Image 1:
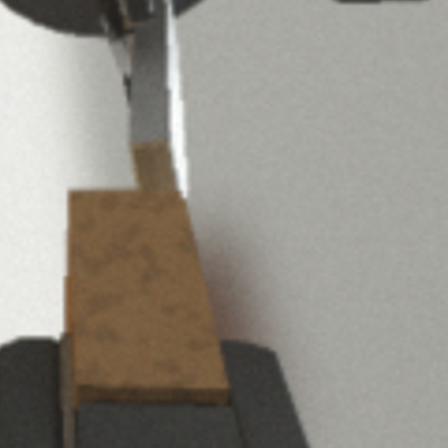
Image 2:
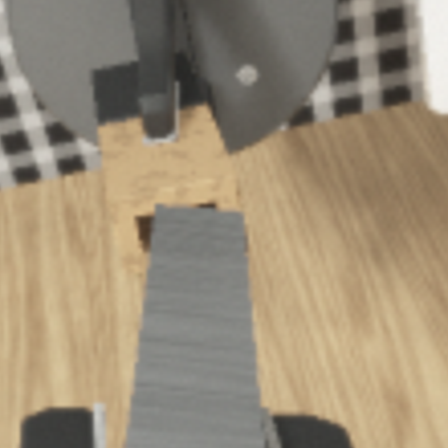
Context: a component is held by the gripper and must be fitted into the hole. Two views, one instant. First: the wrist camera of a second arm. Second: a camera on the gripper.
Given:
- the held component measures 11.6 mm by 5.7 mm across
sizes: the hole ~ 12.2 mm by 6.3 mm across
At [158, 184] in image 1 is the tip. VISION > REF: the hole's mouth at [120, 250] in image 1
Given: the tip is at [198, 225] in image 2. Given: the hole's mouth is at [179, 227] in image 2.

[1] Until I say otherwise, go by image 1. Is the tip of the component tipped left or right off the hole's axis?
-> left
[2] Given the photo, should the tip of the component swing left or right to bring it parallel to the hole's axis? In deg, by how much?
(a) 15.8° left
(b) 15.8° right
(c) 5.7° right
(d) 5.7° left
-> c
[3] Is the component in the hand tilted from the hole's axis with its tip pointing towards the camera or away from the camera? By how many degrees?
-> 9.0° towards
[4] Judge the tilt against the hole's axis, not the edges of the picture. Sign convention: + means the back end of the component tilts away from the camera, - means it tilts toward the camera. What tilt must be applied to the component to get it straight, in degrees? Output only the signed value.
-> -9.0
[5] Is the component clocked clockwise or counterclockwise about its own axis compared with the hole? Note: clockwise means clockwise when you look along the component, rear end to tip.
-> clockwise
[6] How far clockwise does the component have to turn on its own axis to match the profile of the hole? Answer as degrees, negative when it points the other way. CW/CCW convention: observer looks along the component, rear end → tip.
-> -13.3
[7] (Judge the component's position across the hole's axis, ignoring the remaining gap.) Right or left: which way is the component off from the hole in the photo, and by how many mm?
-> Right, 5.7 mm
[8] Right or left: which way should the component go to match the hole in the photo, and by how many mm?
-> Left, 5.7 mm
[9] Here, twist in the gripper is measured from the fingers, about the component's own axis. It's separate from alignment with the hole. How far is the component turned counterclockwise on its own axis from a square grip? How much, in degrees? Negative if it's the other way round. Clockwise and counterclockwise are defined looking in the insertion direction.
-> -0.5
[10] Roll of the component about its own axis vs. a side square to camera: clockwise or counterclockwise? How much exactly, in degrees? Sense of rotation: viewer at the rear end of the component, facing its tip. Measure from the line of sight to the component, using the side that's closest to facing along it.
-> 9.1° clockwise
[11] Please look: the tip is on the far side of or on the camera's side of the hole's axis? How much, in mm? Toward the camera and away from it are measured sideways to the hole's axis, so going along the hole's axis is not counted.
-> 1.2 mm to the camera's side
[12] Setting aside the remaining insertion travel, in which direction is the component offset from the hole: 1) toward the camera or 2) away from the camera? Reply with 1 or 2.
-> 1
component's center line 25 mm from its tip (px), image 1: [157, 97]
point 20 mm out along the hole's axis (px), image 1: [108, 146]
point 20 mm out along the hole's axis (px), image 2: [200, 308]
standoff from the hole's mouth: 9.4 mm
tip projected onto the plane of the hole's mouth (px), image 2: [188, 192]
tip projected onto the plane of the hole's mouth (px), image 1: [167, 236]
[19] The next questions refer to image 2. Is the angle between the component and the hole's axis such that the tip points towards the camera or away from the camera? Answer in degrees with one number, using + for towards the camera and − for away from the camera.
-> -7.7
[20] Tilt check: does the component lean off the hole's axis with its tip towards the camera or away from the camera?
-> away
